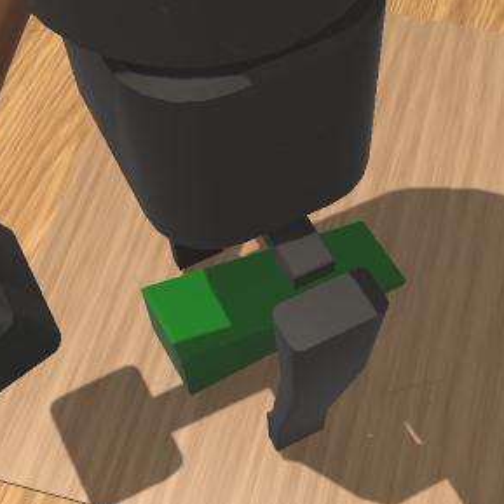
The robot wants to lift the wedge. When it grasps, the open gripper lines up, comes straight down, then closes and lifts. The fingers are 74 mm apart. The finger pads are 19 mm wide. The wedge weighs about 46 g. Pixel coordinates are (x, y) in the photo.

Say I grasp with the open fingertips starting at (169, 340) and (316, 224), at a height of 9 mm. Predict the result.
A finger hits the wedge on the way in.
